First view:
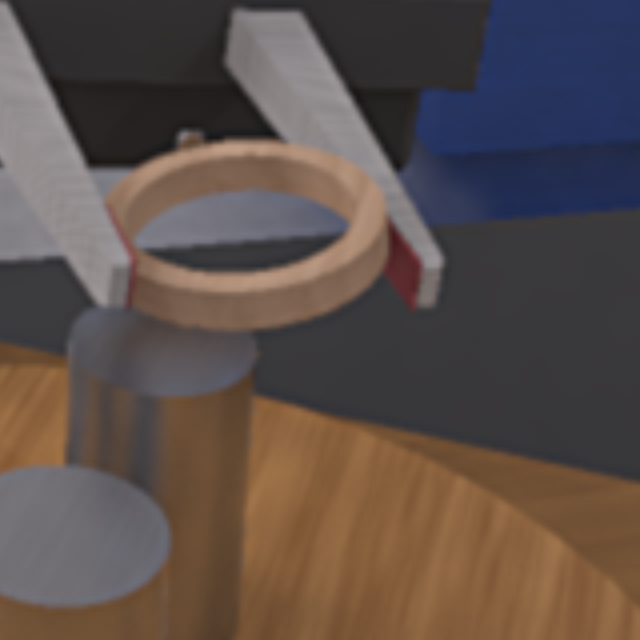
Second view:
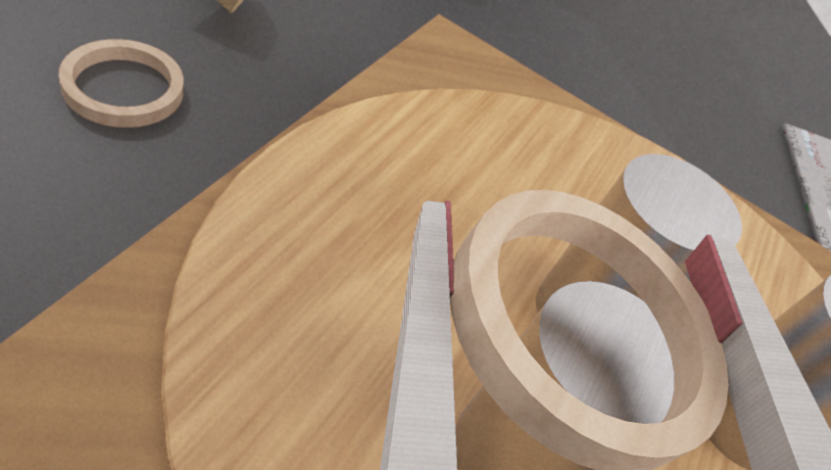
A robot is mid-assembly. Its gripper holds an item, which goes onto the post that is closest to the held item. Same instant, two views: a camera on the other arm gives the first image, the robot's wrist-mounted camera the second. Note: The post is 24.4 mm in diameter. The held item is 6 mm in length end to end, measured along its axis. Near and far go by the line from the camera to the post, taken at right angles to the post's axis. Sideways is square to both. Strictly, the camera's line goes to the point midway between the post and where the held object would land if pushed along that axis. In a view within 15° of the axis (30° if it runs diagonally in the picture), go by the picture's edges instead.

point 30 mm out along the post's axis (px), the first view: (173, 130)
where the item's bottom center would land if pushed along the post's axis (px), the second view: (546, 365)
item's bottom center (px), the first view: (243, 248)

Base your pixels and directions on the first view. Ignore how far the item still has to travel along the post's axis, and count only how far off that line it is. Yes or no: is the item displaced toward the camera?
No
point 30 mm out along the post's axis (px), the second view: (741, 223)

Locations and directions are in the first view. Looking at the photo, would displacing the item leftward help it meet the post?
Yes

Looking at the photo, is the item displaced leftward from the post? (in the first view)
No

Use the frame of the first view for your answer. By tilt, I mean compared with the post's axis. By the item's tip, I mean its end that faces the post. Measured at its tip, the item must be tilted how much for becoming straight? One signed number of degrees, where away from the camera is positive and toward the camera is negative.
-3°

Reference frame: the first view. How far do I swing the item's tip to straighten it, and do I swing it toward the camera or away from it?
3°, toward the camera
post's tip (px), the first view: (162, 342)
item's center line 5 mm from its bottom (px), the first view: (240, 215)
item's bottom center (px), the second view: (578, 329)
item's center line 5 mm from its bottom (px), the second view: (601, 310)
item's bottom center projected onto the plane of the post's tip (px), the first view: (239, 317)
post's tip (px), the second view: (615, 349)
